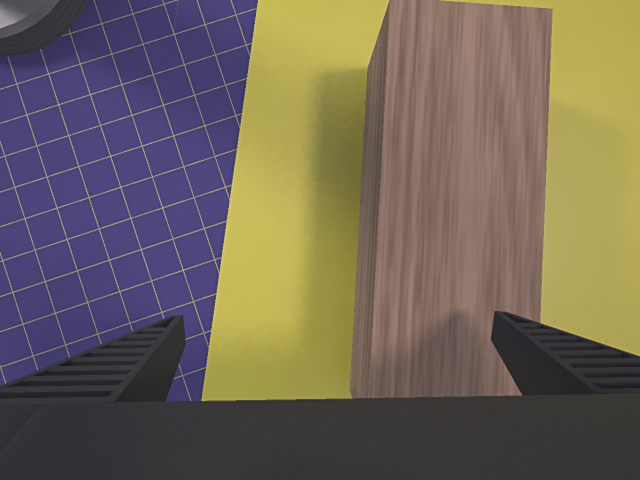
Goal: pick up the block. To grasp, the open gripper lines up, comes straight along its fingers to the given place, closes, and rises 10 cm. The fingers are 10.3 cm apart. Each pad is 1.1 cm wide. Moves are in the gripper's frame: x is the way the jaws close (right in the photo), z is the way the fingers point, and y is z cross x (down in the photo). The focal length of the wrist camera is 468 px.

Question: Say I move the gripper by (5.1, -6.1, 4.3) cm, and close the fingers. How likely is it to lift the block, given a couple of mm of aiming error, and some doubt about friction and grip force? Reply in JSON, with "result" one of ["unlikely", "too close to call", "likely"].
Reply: {"result": "too close to call"}
